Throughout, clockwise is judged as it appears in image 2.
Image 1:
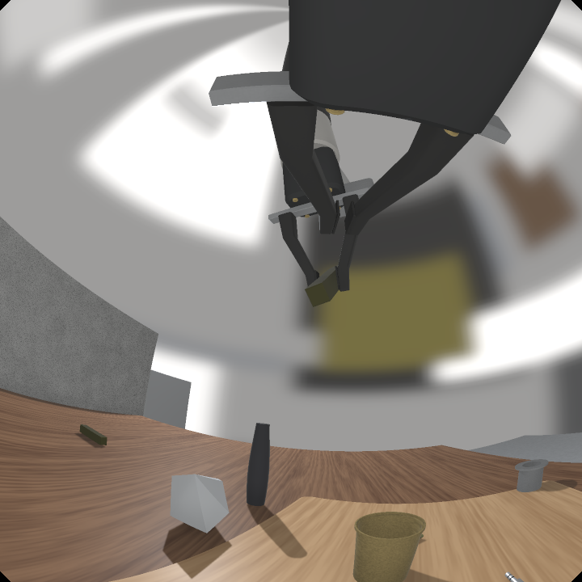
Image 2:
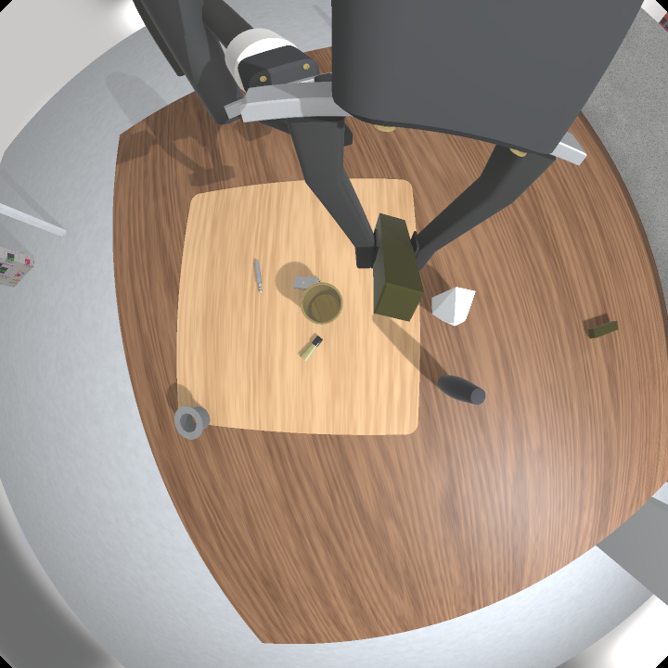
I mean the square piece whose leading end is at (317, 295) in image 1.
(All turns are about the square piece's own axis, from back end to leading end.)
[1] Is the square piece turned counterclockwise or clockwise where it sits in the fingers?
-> clockwise

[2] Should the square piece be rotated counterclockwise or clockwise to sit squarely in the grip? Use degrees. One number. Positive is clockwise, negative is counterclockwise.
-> -11
